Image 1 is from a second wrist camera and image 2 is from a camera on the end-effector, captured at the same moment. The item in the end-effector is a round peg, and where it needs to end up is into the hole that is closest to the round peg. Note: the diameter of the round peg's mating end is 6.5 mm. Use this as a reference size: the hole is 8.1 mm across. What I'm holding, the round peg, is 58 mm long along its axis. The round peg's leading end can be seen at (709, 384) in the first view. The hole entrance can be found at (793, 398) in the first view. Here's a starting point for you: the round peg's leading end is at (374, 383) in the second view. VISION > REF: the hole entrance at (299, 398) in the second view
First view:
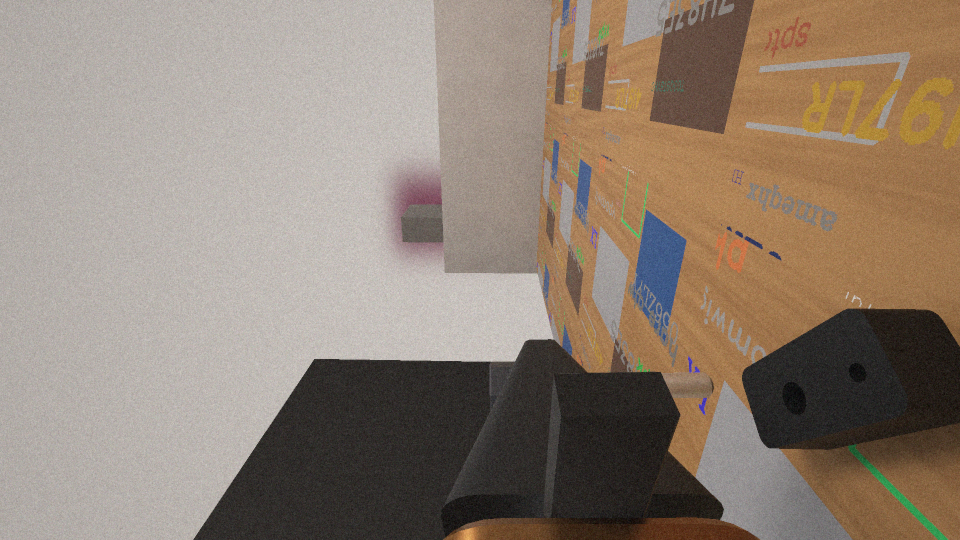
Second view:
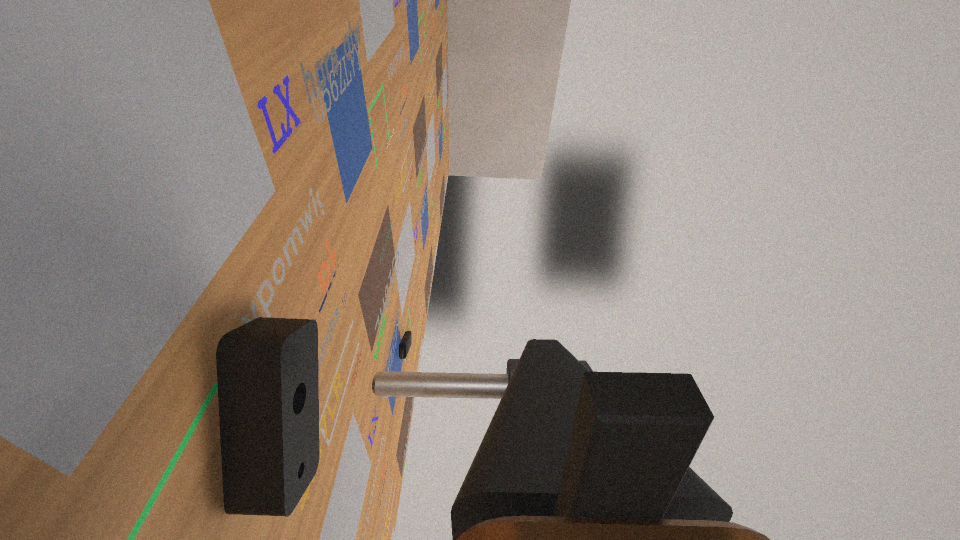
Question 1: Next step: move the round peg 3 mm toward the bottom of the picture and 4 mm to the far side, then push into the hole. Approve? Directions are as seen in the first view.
No. That move goes the wrong way. Shift the round peg 3 mm toward the bottom of the picture and 4 mm to the near side. Then guide it straight in.
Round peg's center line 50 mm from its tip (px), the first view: (521, 387)
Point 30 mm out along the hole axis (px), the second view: (413, 403)
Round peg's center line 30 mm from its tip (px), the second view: (484, 385)
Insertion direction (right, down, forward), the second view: [-1.00, -0.05, -0.02]
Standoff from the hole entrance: 19 mm
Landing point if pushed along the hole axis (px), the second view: (305, 380)
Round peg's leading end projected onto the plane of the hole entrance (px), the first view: (780, 386)

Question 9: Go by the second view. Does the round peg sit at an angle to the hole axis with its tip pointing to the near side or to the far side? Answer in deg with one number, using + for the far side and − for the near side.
2

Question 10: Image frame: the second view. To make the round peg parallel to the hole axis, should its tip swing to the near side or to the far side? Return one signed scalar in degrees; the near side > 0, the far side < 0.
2
